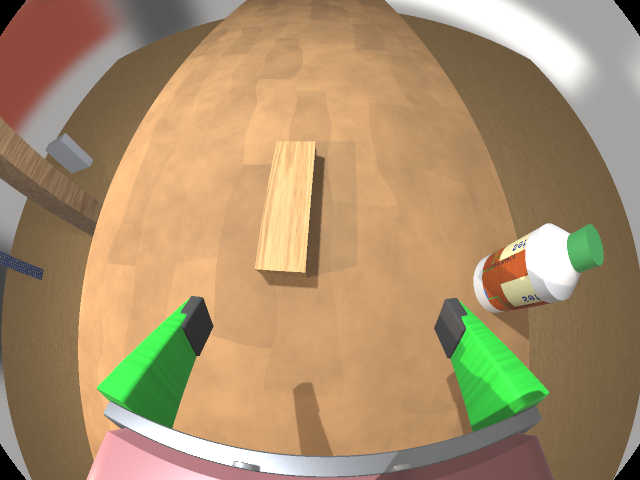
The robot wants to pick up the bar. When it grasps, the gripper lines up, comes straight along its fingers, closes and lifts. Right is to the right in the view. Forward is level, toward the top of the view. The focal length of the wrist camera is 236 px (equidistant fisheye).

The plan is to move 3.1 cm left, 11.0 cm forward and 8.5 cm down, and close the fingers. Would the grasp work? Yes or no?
Yes
